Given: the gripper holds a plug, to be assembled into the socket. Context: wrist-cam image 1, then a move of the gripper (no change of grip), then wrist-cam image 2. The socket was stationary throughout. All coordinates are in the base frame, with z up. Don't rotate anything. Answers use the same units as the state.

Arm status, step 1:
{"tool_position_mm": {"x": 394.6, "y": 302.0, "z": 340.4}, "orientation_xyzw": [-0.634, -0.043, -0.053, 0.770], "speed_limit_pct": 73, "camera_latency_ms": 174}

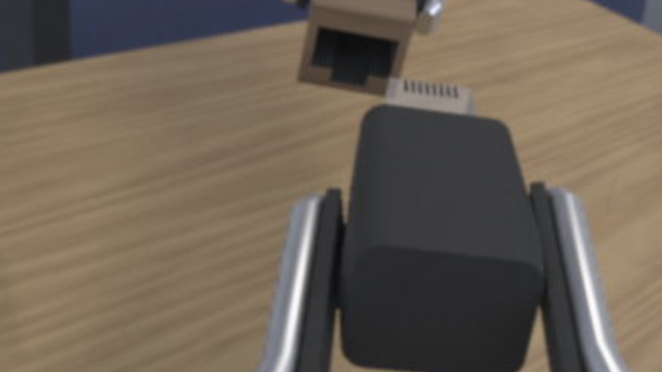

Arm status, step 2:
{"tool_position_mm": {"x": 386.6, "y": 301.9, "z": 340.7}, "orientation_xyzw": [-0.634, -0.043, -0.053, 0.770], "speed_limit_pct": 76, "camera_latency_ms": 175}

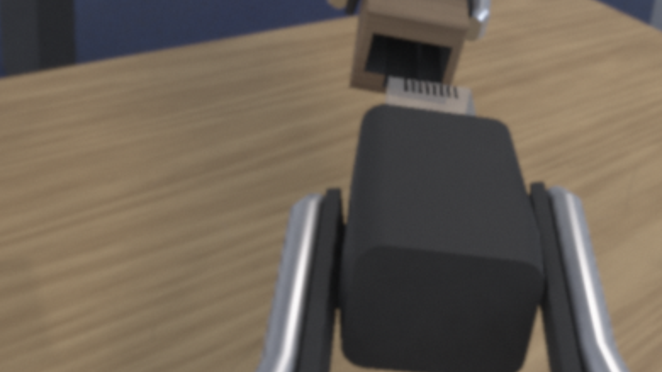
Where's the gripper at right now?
{"x": 386.6, "y": 301.9, "z": 340.7}
